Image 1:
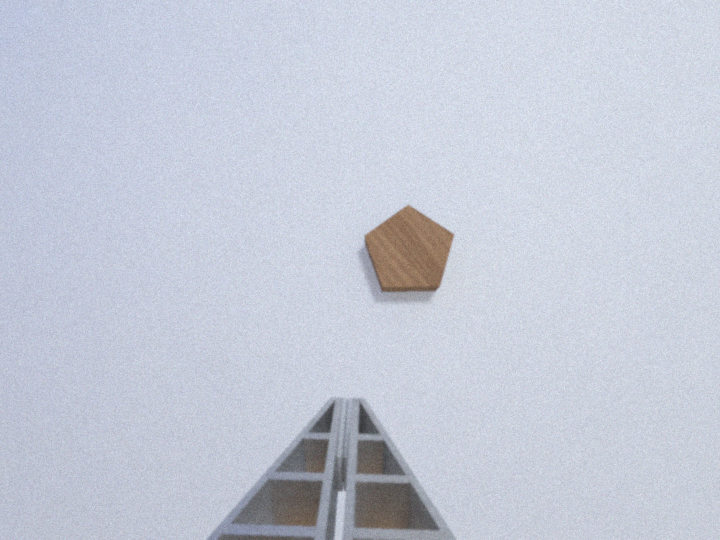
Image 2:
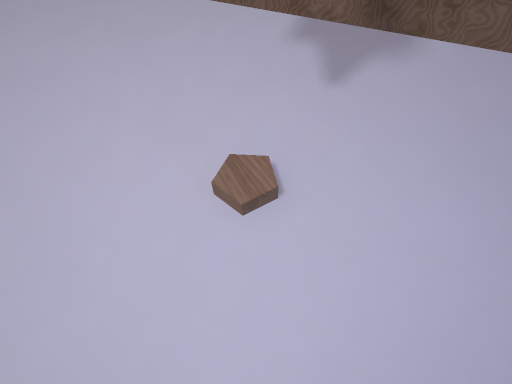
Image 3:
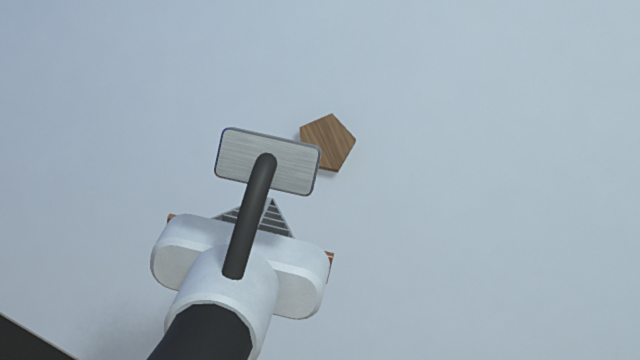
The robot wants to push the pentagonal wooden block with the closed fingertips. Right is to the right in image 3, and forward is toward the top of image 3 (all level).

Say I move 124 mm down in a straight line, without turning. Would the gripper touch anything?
Yes.
